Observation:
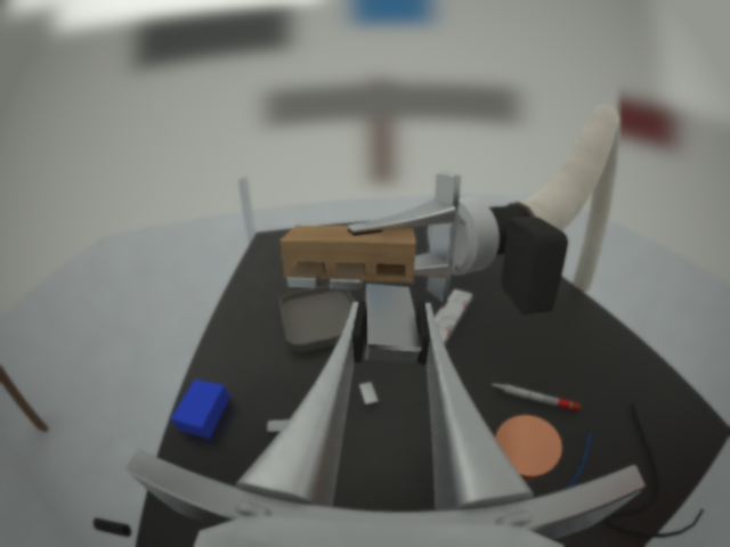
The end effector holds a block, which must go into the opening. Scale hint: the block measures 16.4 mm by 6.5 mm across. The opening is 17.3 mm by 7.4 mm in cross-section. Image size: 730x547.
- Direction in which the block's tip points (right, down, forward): [-0.01, -0.46, 0.89]
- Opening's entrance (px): [391, 270]
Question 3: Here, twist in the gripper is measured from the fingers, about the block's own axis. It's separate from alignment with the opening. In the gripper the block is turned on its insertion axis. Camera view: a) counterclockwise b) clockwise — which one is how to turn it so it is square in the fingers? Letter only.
a
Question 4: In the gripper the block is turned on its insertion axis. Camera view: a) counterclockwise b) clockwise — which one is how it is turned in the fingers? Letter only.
b
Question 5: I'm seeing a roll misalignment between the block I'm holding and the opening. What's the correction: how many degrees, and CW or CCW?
6.3° CCW
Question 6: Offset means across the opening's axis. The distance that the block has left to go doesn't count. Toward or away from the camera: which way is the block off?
Toward the camera
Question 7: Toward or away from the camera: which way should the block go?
Away from the camera
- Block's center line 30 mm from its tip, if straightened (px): [384, 339]
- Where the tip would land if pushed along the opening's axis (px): [389, 243]
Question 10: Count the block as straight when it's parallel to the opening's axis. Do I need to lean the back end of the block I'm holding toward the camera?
Yes.
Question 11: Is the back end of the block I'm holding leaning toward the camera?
No.
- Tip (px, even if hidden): [386, 291]
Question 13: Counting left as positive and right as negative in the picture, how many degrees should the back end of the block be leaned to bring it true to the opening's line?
4.8°
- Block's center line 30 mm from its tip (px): [392, 343]
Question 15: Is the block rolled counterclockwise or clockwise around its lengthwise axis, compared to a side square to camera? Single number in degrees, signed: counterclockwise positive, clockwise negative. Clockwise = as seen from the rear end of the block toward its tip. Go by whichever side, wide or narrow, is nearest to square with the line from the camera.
-13.3
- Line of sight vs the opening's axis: 25.1 degrees
